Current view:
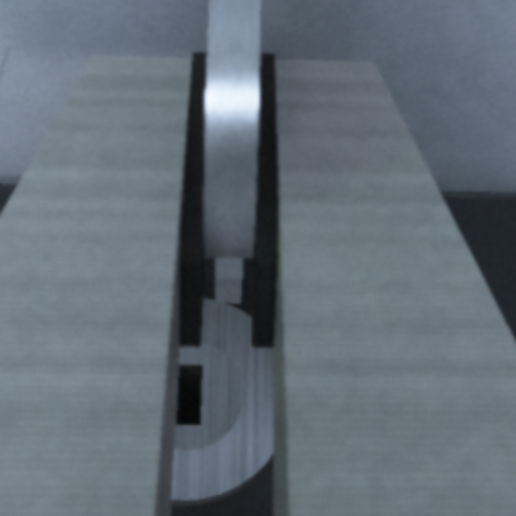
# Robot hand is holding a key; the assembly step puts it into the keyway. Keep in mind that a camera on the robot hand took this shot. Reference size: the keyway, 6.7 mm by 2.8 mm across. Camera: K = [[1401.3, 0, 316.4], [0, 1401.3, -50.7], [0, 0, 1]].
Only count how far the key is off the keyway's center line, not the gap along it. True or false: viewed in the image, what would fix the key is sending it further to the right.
False

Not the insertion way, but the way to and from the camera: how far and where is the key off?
3 mm too close to the camera

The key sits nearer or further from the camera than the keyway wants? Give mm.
Nearer, 3 mm.

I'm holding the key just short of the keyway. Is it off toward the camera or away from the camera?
It's off toward the camera.
